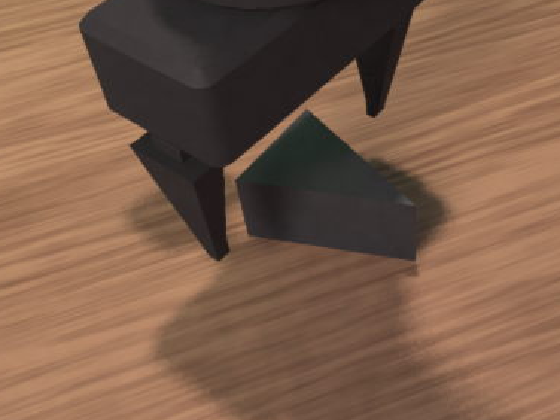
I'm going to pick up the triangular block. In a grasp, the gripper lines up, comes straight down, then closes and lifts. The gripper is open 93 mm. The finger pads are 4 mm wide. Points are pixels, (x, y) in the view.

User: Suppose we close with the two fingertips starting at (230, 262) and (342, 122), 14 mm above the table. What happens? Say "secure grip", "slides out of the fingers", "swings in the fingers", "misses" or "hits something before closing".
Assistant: secure grip
